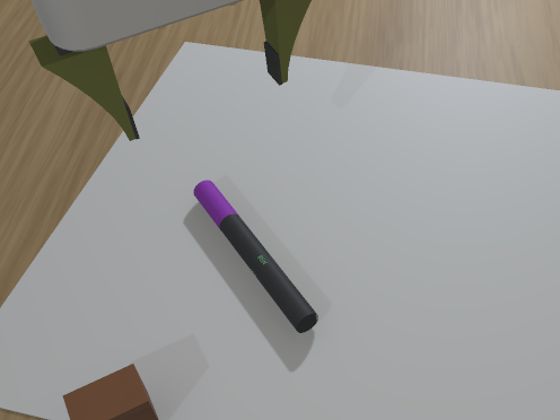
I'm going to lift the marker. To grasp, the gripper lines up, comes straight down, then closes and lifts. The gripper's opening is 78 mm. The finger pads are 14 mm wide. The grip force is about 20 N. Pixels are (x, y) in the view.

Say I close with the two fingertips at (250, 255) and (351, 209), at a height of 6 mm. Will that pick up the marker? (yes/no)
no
